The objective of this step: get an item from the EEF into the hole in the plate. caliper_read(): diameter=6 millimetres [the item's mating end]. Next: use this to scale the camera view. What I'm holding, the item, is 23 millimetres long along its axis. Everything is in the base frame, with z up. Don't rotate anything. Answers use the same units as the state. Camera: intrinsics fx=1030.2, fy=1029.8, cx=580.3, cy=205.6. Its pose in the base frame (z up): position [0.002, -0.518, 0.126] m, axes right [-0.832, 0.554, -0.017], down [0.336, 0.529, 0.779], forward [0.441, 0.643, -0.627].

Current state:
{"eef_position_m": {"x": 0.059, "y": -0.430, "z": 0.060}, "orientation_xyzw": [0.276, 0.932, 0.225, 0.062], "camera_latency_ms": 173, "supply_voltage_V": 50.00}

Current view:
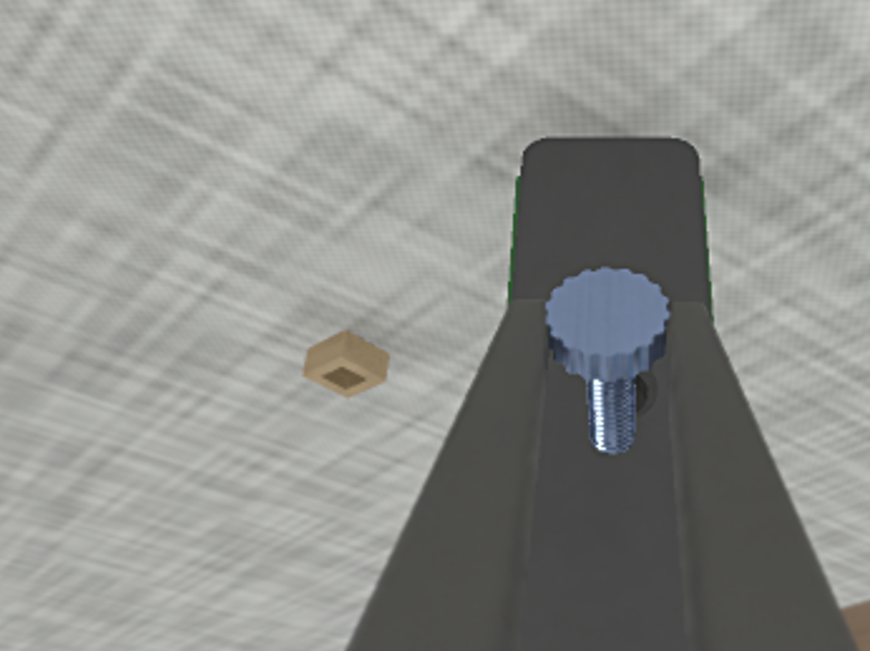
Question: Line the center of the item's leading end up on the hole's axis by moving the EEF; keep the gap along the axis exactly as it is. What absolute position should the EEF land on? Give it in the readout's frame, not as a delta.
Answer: {"x": 0.058, "y": -0.429, "z": 0.049}
